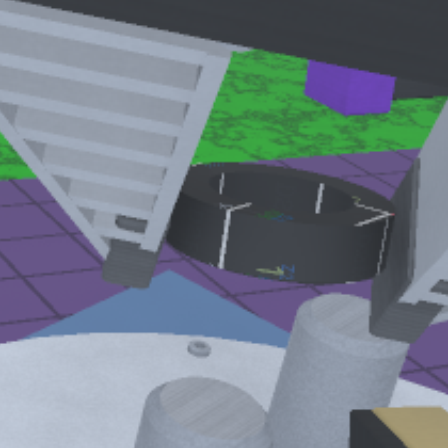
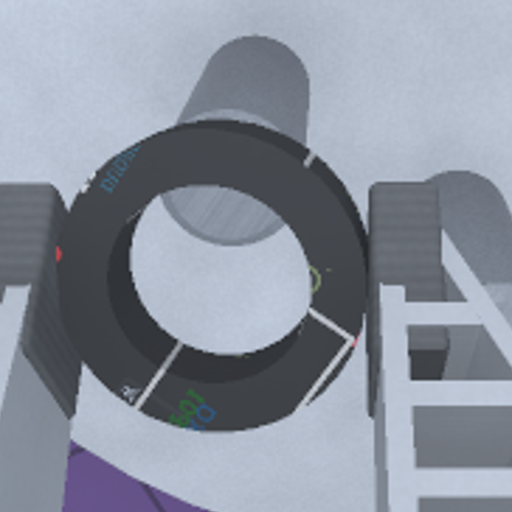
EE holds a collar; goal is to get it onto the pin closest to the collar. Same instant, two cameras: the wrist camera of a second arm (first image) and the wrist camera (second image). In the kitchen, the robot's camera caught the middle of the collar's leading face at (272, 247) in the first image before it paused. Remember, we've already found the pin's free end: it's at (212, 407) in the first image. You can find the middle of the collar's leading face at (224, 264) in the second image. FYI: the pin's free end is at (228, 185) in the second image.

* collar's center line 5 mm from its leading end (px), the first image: (277, 213)
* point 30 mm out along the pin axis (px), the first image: (259, 233)
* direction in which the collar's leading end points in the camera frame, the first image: [-0.11, 0.96, 0.27]
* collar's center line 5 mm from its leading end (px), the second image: (214, 277)
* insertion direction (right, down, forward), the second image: [0.02, -0.40, 0.92]
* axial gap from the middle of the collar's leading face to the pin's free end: 27.8 mm
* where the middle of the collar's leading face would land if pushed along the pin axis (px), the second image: (245, 178)
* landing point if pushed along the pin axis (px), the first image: (228, 406)
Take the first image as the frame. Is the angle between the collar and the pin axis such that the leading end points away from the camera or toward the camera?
toward
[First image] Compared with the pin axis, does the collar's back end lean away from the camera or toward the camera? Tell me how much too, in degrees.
away, 9 degrees
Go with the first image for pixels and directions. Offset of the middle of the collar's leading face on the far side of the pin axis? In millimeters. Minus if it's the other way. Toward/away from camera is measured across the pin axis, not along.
1.4
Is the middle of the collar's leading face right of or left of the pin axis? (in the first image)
right
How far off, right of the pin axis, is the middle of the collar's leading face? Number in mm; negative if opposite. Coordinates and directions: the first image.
2.2
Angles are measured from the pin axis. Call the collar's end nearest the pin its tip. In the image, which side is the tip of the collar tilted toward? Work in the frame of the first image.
Right
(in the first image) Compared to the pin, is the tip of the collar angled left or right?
Right.
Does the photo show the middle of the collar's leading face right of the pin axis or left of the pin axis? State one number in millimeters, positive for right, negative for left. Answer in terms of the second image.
2.1
